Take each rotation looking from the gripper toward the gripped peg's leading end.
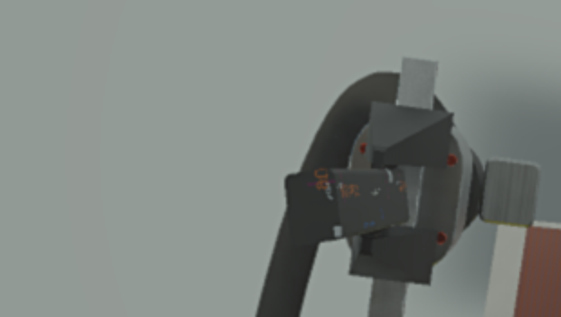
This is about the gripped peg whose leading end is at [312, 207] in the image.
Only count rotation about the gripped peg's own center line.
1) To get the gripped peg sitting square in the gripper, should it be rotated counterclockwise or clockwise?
counterclockwise
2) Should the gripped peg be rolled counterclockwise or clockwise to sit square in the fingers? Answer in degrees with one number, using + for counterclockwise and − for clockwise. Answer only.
15
